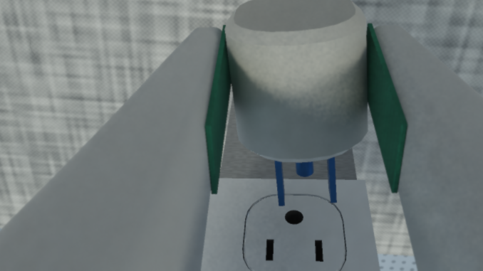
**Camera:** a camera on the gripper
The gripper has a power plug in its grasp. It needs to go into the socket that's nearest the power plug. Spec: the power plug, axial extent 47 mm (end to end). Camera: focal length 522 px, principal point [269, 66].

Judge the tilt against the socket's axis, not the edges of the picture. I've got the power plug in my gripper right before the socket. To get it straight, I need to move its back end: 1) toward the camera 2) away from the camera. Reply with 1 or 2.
1

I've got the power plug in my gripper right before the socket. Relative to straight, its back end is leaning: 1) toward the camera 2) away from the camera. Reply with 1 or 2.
2

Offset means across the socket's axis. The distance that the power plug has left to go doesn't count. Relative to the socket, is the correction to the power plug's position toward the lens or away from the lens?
Toward the lens

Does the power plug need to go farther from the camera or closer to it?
Closer to the camera, by 4.0 mm.

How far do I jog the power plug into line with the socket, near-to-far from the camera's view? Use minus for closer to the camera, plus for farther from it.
-4.0 mm

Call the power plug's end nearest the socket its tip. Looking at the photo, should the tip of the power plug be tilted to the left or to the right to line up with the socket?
To the left.

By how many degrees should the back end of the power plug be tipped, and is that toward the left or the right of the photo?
5°, toward the right.

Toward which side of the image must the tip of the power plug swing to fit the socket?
Left

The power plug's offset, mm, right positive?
2.9 mm

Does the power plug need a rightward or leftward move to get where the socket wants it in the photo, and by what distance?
Leftward, 2.9 mm

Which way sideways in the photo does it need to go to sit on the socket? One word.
left
